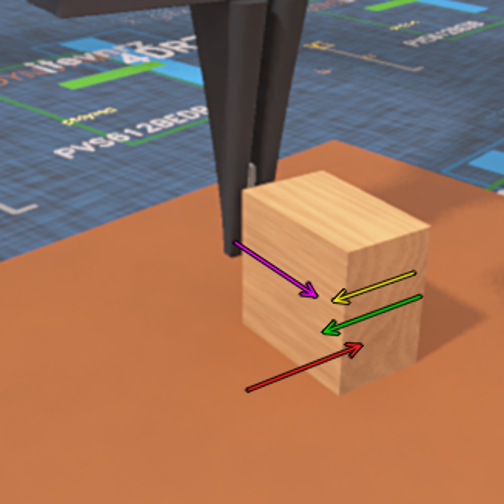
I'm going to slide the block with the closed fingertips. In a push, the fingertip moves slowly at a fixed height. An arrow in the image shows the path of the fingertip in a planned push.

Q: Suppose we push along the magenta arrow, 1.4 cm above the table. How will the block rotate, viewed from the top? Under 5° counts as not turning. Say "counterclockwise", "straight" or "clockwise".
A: straight
